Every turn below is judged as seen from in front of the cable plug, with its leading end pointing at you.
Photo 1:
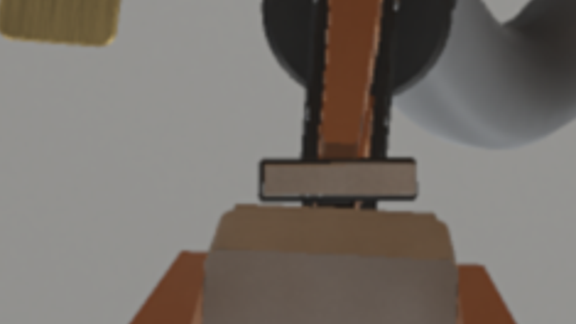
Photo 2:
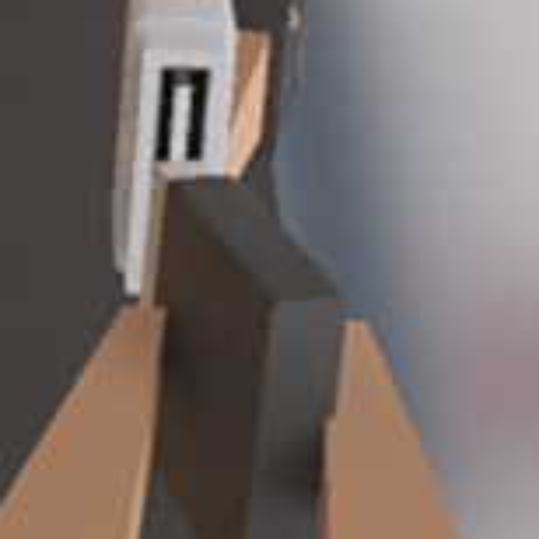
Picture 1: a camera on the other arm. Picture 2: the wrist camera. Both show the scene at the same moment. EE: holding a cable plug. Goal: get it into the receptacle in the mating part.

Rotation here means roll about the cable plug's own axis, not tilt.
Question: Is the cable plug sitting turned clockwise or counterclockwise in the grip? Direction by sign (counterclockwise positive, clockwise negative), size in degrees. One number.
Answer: 3
